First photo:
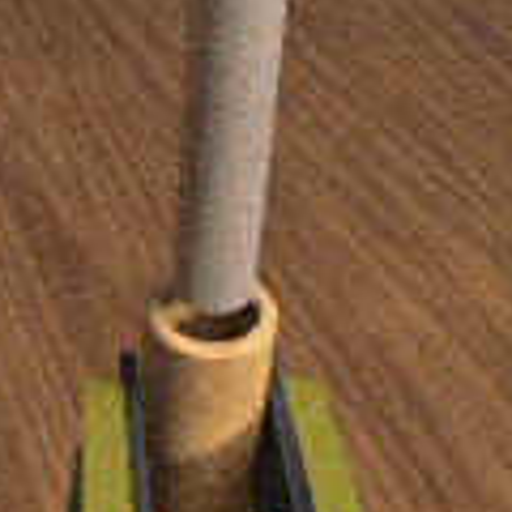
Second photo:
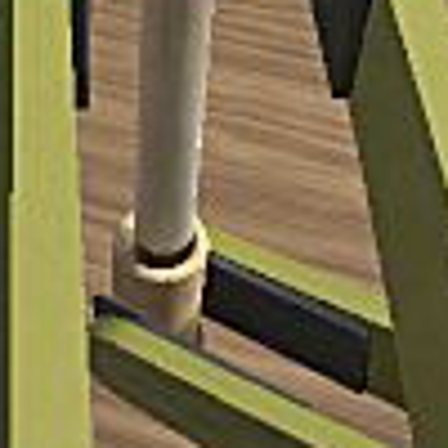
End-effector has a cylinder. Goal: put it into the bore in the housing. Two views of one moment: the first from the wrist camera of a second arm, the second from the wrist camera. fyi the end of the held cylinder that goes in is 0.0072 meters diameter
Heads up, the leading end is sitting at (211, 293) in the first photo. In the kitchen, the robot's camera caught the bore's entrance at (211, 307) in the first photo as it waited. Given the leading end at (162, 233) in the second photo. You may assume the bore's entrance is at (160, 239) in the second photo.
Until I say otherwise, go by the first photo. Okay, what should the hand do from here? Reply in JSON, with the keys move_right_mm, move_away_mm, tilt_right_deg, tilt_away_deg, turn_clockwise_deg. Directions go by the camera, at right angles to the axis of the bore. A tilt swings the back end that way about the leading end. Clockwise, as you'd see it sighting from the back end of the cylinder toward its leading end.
{"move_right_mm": 0.1, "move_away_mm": 0.4, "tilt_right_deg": 0, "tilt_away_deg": 0, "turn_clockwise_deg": 0}
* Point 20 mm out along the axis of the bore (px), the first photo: (230, 117)
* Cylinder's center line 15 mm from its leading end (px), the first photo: (224, 150)
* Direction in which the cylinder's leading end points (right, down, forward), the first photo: [0.02, 0.66, 0.75]
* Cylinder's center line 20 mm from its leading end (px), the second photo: (169, 133)
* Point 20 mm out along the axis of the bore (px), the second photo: (168, 141)
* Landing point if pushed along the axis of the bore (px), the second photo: (162, 242)
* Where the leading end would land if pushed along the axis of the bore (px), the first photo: (209, 310)

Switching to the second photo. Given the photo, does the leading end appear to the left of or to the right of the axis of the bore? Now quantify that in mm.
0.2 mm right
